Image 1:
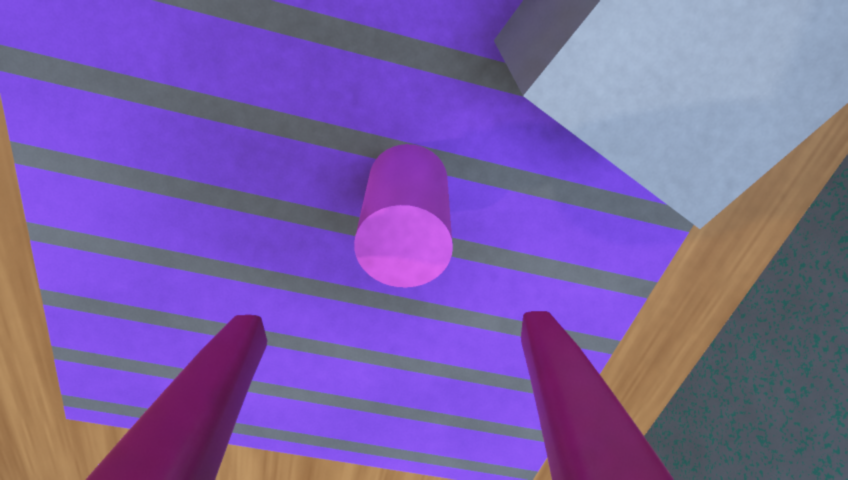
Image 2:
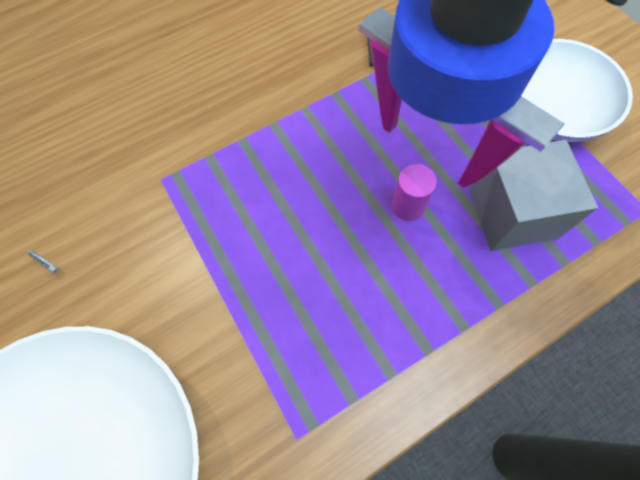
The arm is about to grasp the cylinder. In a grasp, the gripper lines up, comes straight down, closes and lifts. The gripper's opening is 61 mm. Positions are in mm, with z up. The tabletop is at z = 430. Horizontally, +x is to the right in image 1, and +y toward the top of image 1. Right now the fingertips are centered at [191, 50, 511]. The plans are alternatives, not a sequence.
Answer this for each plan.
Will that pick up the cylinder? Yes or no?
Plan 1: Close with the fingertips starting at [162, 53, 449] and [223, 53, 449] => Yes
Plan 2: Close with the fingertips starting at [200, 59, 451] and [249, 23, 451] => No
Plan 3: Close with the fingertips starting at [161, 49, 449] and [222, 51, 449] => Yes
